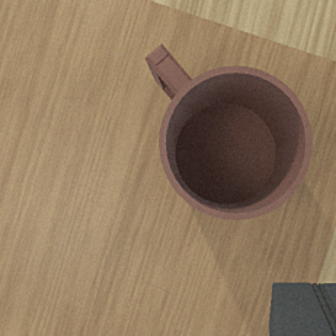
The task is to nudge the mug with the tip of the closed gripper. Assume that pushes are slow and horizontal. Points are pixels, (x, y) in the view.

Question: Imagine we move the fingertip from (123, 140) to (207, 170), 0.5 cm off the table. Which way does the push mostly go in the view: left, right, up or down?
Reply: right

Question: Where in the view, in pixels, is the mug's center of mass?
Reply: (222, 143)

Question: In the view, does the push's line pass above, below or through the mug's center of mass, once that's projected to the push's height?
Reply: Below it

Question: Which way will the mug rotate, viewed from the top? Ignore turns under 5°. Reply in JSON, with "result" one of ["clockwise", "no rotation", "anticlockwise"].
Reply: {"result": "anticlockwise"}
